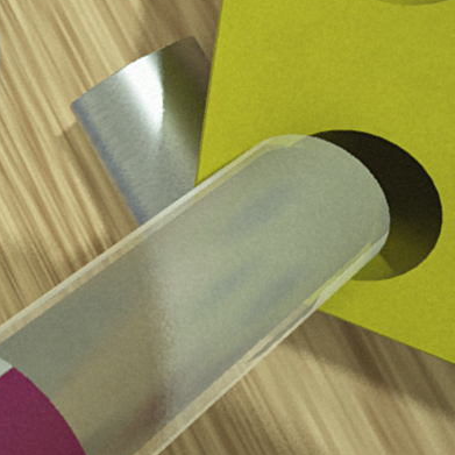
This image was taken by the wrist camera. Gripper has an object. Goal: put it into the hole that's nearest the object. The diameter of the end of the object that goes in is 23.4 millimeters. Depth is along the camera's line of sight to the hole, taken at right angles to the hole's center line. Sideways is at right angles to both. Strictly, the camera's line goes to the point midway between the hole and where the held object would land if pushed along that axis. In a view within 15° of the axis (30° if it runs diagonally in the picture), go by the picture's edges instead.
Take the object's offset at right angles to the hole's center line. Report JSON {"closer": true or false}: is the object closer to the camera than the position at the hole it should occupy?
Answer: {"closer": false}
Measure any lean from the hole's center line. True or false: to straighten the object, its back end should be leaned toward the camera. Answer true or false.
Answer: true
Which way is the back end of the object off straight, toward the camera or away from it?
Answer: Away from the camera, by 8.7°.
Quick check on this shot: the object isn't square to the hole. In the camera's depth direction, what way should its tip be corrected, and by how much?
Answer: Away from the camera, 8.7°
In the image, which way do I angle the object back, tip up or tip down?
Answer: Tip down
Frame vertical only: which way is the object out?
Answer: Toward the top
